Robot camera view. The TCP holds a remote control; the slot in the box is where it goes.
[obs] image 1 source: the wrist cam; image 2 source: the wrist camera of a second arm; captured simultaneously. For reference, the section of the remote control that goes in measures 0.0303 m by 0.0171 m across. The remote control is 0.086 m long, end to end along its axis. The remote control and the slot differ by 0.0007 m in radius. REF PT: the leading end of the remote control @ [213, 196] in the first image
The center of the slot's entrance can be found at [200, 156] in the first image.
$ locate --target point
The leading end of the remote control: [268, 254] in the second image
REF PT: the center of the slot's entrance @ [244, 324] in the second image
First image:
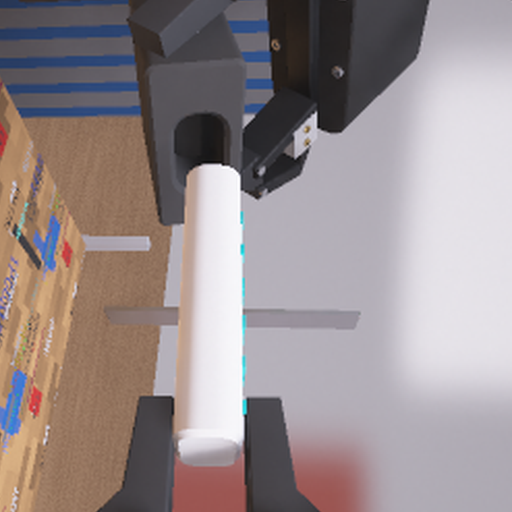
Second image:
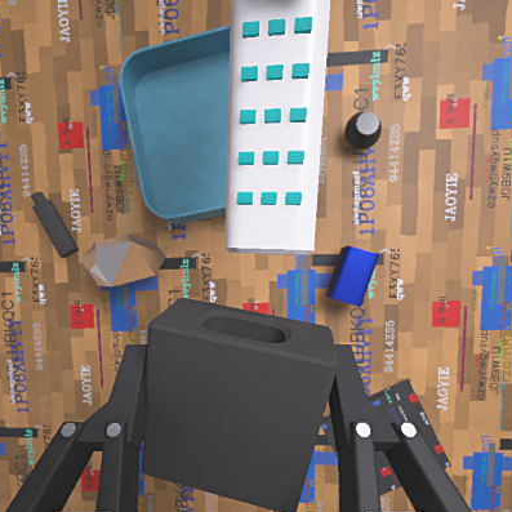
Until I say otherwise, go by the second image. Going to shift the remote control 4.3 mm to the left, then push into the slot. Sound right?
No. Swing the remote control's rear end 7° to the right and 12° nearer to the camera, pivoting on its tip. Then make that move, and push it straight in.
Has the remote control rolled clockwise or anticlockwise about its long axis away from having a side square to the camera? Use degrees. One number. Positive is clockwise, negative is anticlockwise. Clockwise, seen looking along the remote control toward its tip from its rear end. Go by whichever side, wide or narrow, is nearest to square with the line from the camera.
4
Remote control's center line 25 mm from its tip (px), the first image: [212, 257]
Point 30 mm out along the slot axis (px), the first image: [214, 210]
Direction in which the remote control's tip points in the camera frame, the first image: [0.02, -0.88, 0.47]
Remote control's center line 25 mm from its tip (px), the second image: [272, 178]
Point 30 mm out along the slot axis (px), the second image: [257, 246]
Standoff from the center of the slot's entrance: 27.9 mm
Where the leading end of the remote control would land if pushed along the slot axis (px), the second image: [255, 327]
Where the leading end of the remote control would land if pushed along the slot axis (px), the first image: [199, 146]
